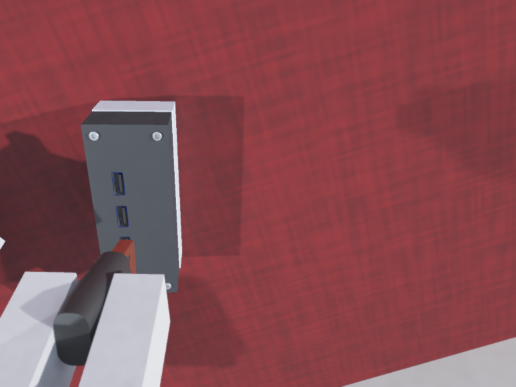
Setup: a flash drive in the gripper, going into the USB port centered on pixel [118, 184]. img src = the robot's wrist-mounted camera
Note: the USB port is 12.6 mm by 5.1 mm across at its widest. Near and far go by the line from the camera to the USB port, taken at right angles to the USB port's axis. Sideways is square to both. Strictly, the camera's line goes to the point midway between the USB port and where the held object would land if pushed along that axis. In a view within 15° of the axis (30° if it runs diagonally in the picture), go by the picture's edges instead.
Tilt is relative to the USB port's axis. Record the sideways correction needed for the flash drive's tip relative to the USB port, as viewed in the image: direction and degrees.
Left, 10°
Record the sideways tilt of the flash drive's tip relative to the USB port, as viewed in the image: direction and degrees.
Right, 10°
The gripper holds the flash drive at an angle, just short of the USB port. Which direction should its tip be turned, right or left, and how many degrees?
Left, 10 degrees
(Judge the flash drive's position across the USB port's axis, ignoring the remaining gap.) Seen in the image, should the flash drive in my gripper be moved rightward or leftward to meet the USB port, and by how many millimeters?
Leftward, 13.0 mm
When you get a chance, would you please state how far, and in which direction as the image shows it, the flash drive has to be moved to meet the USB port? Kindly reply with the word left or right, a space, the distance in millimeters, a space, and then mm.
left 13.0 mm
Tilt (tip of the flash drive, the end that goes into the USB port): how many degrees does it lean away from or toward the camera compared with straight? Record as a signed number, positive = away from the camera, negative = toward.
5°
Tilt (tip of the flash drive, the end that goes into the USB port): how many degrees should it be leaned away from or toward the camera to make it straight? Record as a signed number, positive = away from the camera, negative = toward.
-5°
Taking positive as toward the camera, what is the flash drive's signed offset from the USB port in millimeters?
+21.8 mm
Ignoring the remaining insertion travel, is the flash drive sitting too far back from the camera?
No.
